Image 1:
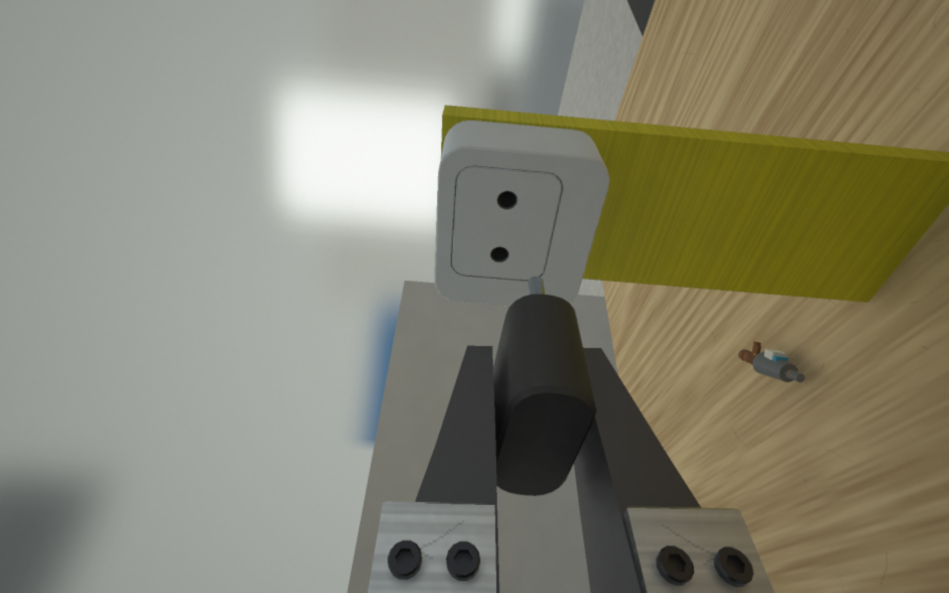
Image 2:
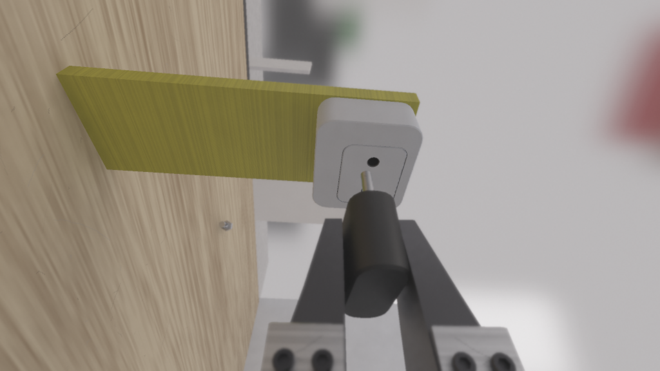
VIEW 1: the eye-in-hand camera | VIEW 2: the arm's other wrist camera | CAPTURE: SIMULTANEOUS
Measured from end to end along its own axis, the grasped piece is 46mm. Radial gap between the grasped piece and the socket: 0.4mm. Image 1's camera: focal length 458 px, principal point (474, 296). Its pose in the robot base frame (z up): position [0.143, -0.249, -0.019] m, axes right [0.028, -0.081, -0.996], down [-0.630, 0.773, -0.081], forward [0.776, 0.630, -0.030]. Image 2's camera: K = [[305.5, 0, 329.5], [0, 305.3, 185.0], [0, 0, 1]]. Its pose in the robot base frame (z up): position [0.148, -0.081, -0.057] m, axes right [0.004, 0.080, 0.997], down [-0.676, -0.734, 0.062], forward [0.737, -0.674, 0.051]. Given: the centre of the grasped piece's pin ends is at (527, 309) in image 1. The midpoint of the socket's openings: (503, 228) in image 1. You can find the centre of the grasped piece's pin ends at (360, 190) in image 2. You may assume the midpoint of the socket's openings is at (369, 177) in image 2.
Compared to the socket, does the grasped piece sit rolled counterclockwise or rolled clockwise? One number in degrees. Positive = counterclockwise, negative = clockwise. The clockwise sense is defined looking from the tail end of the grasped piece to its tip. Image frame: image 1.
-3
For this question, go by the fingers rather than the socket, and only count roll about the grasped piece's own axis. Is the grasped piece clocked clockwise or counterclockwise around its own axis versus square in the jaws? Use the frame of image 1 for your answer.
Clockwise
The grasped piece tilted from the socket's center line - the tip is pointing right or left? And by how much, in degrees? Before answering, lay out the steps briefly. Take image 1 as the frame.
Tip at (527, 309)
30 mm back along its center line: (534, 390)
If it were straight, that would be at (536, 394)
The difference has a component of 1.6 px left
At about 4.39 px/mm, that's 1.6 / 4.39 = 0.4 mm
Its tail end leans asin(0.4 / 30) = 1° that way, so its tip points right
Answer: 1° right
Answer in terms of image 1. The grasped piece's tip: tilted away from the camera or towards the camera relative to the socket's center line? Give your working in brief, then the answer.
If it were straight, the grasped piece would be seen about 41° from end-on
It's seen about 38° from end-on
Its tail end leans 41 - 38 = 3° towards the camera, so its tip points away from the camera
Answer: Away
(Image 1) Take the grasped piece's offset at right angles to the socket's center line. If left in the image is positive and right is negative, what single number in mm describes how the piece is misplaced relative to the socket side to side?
-5.5 mm
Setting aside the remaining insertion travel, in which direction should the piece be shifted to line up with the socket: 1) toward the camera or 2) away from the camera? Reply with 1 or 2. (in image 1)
1
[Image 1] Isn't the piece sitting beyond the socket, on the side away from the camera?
Yes
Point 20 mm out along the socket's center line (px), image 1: (504, 266)
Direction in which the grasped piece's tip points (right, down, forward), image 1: [0.05, -0.59, 0.80]
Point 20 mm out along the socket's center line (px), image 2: (373, 206)
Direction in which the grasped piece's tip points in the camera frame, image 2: [-0.01, -0.71, 0.70]
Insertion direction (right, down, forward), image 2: [0.00, -0.68, 0.74]
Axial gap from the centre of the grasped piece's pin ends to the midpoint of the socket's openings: 22.8 mm
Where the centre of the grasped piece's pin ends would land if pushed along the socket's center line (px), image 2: (357, 157)
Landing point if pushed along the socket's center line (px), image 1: (523, 262)
